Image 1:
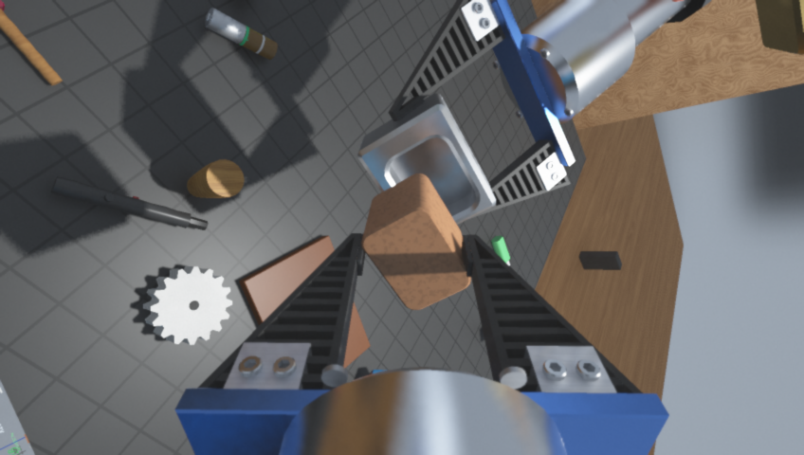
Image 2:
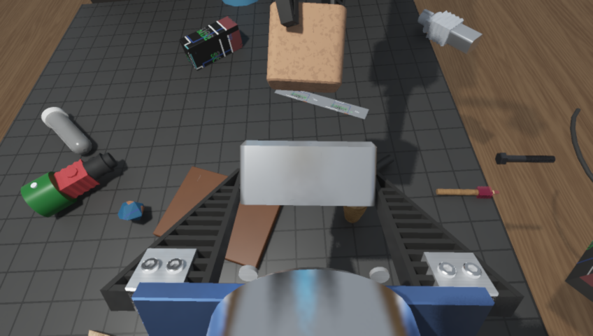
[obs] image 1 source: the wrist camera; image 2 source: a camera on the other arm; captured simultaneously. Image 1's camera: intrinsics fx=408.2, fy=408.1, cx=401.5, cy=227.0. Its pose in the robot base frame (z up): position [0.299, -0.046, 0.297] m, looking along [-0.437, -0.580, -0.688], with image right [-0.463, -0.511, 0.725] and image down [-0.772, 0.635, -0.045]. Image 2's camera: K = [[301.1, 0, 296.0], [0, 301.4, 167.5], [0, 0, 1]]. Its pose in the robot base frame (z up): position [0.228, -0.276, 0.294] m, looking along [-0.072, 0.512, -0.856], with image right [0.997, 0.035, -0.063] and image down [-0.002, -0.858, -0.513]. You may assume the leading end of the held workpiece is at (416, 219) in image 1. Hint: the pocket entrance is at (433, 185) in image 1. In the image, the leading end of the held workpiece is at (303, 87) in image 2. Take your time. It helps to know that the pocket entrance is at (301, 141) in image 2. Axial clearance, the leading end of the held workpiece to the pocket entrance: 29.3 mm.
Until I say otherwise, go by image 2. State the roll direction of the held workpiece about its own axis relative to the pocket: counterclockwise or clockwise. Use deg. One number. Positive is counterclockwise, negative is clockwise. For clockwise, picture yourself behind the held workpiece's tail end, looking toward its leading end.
0

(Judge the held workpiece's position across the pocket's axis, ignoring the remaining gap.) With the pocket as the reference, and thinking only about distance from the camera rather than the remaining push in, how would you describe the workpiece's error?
Further from the camera than the target

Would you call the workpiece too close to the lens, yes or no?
No

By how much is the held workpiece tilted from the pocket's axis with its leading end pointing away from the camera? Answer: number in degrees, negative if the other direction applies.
+1

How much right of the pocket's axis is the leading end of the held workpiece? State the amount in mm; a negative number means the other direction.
+1.1

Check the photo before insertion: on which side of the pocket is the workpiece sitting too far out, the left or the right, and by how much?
The right, 1.1 mm

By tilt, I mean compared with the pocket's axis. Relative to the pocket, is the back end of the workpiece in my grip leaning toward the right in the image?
Yes

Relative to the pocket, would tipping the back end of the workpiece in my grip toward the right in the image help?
No

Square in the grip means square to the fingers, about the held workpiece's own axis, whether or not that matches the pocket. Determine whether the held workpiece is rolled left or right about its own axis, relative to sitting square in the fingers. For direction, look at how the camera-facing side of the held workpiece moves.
Right
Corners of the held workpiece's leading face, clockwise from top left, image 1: (369, 200), (422, 171), (462, 237), (412, 262)
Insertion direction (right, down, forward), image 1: [0.02, -0.48, 0.88]
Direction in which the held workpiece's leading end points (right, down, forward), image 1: [0.03, -0.44, 0.90]
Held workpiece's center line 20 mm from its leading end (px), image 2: (306, 48)
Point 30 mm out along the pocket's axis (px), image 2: (301, 82)
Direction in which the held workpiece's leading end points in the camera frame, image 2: [-0.06, 1.00, 0.08]
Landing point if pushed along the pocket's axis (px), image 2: (303, 142)
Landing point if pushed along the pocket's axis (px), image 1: (416, 192)

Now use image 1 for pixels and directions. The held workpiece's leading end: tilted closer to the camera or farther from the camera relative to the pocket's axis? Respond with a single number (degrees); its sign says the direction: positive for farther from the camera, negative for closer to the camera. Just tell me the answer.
+3
